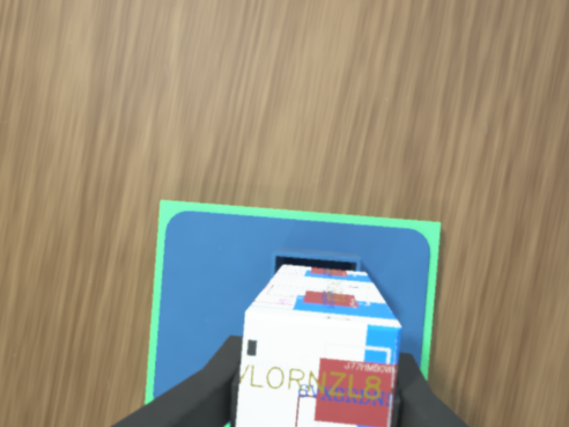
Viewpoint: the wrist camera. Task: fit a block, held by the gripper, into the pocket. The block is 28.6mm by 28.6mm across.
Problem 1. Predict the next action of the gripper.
Tilt the block's back end 2.5° up in the image, pivoting on its leading end. Shift the block 3.0 mm left and 2.0 mm up in the image. Then slide it straight in.
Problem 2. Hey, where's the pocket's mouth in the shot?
(312, 299)
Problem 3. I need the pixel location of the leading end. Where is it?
(320, 309)
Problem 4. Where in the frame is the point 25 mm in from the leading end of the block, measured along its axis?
(319, 325)
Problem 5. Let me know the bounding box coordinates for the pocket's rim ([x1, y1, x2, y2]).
[269, 255, 356, 343]
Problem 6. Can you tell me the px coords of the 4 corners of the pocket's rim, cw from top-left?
(275, 255), (356, 262), (350, 343), (269, 336)
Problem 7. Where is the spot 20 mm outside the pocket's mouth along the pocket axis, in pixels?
(311, 307)
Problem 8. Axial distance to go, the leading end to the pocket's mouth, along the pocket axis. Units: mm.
Unclear when looking along the axis: about 2 to 23 mm. A look from the side would settle it.
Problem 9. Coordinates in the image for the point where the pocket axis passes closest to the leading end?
(312, 303)
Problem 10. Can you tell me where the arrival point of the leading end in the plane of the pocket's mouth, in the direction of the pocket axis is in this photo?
(321, 305)
